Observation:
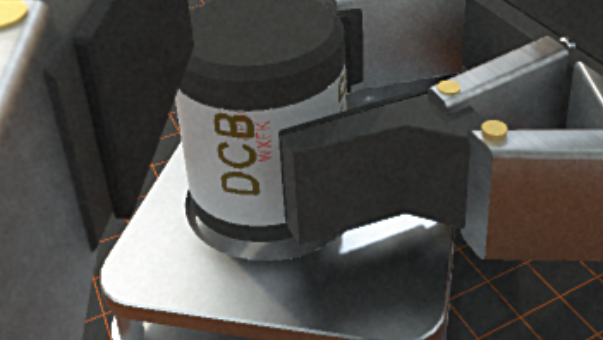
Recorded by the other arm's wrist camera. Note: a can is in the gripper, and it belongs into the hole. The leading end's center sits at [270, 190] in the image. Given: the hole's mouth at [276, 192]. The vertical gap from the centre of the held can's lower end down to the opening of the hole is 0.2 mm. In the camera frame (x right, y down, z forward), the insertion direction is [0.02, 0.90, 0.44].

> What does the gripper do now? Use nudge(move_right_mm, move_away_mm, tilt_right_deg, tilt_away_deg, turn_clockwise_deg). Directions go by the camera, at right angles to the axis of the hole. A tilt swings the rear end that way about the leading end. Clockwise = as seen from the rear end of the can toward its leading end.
nudge(1.2, -0.6, 0, 0, 0)
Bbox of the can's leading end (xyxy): [200, 147, 339, 242]
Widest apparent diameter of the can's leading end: 139 px
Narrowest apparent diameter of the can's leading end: 93 px
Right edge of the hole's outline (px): [355, 183]
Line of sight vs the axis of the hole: 49.3 degrees
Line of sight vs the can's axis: 49.5 degrees
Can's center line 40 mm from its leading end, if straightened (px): [257, 36]
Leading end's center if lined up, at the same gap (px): [276, 191]
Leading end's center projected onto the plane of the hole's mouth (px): [270, 191]
